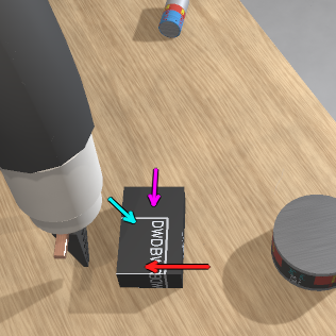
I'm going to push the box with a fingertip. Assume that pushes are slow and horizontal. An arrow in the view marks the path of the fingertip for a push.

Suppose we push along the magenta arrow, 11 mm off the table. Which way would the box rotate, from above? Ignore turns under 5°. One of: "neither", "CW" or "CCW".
neither

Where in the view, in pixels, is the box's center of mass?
[152, 236]

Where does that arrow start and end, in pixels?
From [155, 169] to [153, 204]
